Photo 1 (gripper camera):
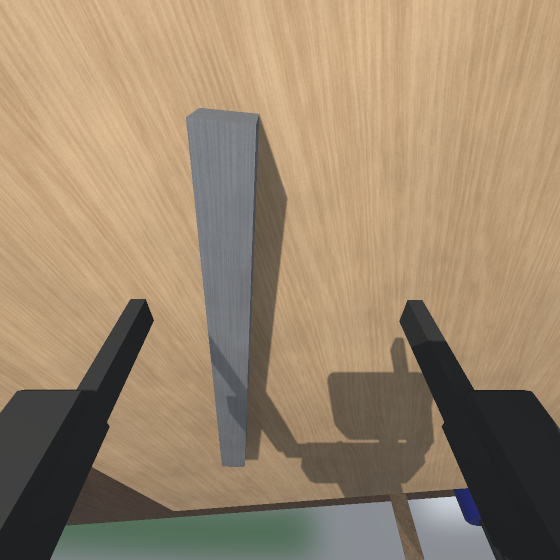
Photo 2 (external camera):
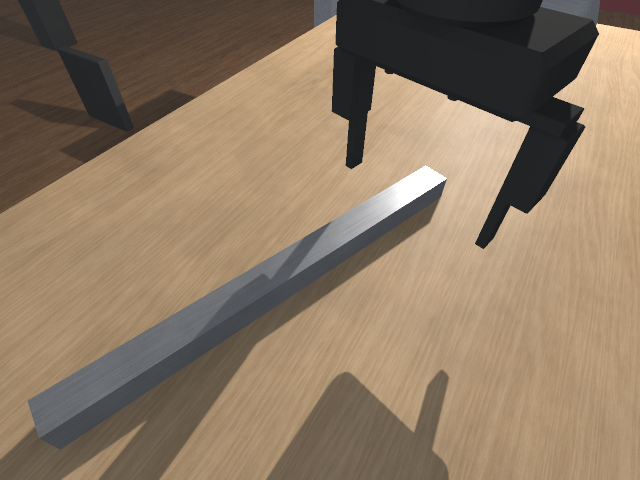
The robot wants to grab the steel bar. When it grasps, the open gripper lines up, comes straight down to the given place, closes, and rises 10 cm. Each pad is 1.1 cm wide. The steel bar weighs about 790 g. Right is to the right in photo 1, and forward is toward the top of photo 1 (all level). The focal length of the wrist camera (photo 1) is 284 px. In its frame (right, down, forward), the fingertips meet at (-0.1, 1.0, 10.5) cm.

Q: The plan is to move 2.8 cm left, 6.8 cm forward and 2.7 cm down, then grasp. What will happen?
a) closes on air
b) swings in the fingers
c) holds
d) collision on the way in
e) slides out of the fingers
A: a

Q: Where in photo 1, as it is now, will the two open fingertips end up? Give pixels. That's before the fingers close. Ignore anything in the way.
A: (22, 77) and (337, 80)

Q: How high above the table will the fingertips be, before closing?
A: 0.9 cm

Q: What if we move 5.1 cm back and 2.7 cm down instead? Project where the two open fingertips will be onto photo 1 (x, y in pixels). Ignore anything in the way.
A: (194, 338) and (360, 338)

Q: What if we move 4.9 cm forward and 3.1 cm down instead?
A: (143, 144) and (408, 146)
